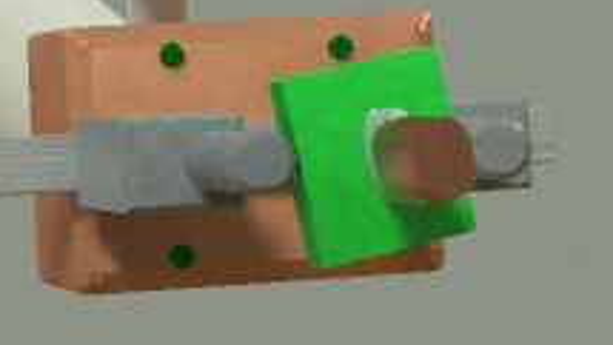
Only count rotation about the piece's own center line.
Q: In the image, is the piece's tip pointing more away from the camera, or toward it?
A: Toward

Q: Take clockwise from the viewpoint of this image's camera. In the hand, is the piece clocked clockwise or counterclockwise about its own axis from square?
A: Counterclockwise
